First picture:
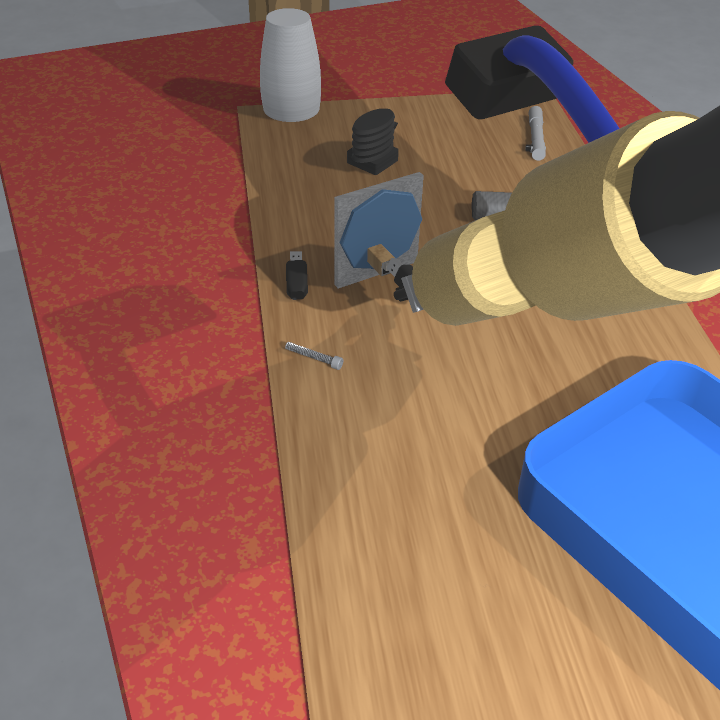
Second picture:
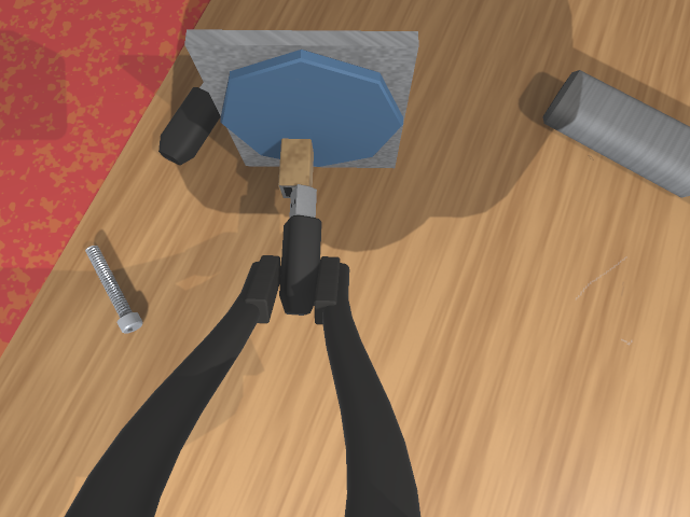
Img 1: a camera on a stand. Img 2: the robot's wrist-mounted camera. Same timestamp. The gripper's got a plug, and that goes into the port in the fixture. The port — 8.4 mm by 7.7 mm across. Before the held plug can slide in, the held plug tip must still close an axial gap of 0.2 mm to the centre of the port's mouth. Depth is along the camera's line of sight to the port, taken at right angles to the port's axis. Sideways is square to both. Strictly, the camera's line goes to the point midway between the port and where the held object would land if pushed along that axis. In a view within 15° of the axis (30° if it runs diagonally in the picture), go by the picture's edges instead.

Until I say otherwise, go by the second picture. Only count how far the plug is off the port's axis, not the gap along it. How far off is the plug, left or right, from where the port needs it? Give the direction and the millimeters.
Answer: 3.0 mm right
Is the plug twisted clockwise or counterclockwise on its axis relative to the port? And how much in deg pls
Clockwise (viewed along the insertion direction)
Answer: 24 degrees clockwise
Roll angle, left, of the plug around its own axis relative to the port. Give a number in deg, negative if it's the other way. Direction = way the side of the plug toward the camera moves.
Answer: -24
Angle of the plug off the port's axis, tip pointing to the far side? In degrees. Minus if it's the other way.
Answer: 0
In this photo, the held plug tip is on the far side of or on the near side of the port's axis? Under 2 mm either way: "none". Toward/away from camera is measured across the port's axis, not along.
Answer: Near side
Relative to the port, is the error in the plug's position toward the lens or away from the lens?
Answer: Toward the lens
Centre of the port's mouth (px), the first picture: x=388, y=267
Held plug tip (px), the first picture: x=393, y=263
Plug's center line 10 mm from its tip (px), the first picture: x=401, y=271
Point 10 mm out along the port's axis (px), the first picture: x=396, y=275
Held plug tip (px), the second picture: x=304, y=190
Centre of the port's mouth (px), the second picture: x=295, y=192
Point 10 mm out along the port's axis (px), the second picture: x=293, y=218
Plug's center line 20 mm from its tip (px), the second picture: x=301, y=244
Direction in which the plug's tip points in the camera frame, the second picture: [0.03, -0.97, 0.25]
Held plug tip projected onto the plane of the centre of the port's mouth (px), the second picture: x=304, y=189
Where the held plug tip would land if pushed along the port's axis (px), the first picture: x=392, y=263
